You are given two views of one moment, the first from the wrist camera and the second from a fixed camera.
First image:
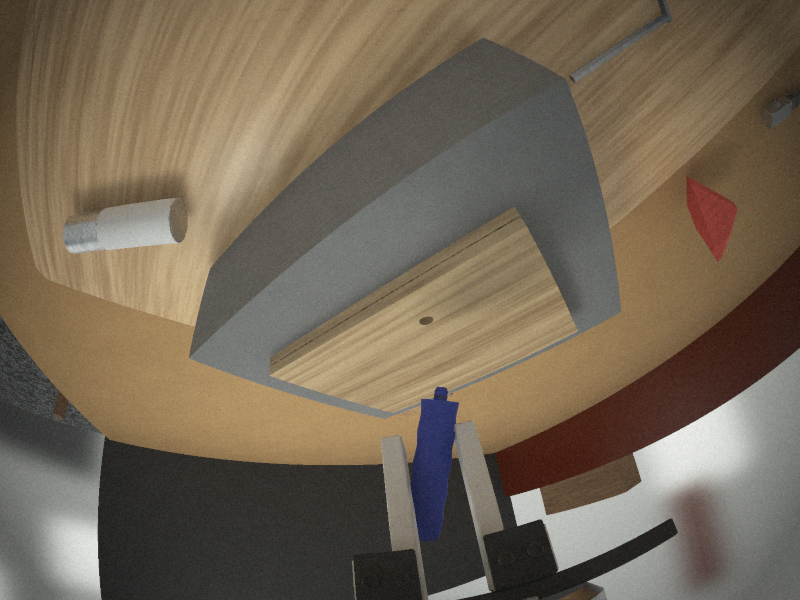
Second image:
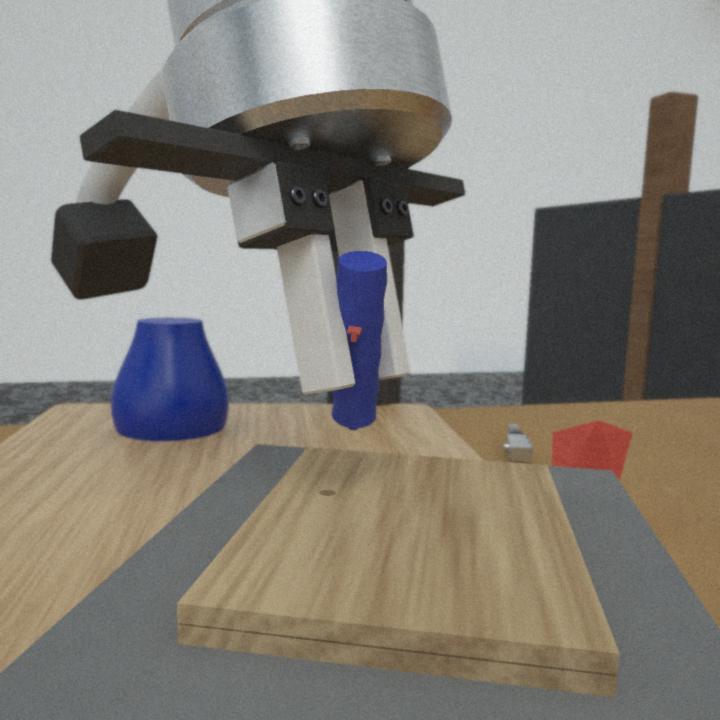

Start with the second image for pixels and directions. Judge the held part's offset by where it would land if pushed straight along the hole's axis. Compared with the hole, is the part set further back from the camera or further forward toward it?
Further forward
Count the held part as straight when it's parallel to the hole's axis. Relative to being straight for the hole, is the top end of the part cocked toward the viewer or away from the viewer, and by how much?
Toward the viewer, 24°
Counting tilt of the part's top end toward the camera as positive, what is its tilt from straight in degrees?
24°
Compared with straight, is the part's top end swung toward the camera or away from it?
The top end is swung toward the camera.
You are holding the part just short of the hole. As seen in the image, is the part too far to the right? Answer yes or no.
Yes
